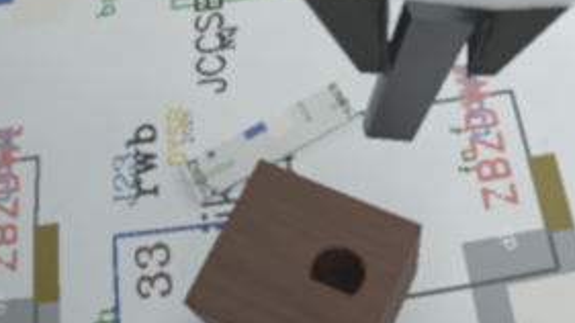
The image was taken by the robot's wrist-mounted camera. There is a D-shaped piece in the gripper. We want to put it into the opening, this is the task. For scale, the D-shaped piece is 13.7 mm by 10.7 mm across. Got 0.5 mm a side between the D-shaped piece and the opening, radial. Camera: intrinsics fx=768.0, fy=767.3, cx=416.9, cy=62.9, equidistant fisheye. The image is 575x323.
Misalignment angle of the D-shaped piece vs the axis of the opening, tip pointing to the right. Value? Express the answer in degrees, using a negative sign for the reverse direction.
-9

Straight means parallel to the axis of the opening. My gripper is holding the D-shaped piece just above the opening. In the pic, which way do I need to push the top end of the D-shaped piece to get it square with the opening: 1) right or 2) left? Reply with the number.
2

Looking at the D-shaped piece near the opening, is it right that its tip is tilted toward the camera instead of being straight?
No

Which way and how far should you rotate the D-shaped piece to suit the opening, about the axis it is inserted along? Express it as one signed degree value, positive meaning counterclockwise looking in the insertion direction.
-22°

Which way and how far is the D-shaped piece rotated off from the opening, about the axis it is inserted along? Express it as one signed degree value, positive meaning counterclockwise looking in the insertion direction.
+22°

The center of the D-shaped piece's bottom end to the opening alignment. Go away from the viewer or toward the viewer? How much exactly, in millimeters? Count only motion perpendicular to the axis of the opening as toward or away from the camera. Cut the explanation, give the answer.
Toward, 26 mm

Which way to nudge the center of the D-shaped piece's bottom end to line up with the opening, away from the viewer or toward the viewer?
Toward

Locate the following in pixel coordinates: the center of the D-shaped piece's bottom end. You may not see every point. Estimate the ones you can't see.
(389, 125)

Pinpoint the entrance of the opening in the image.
(336, 272)

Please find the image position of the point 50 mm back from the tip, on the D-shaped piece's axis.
(433, 25)

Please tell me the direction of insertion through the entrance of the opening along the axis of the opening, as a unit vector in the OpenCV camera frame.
[-0.03, 0.52, 0.86]

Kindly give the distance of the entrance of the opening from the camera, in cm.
20.8 cm

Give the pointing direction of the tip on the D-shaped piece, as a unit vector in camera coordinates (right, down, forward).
[-0.19, 0.44, 0.88]

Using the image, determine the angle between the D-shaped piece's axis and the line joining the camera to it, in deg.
24°

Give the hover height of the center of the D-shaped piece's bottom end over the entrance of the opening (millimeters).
33 mm

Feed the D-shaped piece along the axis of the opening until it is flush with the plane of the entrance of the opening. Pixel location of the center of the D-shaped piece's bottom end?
(390, 177)

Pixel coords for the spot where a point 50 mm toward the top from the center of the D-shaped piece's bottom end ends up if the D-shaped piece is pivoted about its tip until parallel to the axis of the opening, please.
(389, 5)
